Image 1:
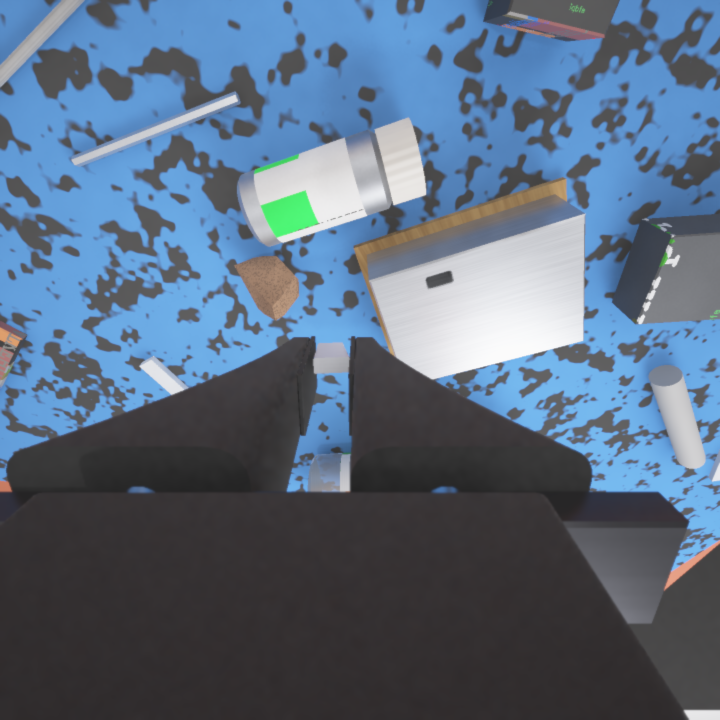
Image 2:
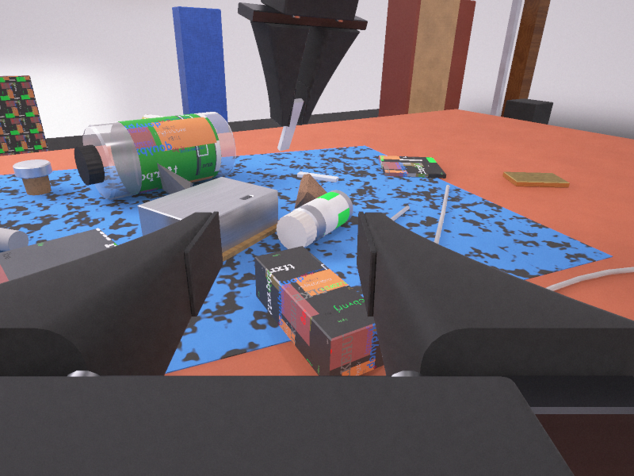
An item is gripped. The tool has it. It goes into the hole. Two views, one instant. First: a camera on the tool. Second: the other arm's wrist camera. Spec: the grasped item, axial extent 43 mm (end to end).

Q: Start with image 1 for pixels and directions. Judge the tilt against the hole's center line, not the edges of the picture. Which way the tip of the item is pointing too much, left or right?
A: It points too much to the left.

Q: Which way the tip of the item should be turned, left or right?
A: It should be turned to the right.

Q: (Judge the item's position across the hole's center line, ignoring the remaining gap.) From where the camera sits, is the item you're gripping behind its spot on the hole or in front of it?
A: Behind

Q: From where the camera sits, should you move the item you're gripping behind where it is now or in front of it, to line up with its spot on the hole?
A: In front

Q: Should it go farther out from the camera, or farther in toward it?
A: Farther in toward the camera, 5.5 mm.

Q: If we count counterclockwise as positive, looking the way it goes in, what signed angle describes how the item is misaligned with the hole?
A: -18°

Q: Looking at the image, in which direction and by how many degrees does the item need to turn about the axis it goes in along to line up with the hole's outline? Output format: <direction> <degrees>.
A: counterclockwise 18

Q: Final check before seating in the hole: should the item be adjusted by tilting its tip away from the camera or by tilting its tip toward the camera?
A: It should be adjusted by tilting its tip 29° toward the camera.

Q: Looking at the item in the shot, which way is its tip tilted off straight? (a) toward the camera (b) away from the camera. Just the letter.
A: b

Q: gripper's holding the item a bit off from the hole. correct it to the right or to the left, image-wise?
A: to the right
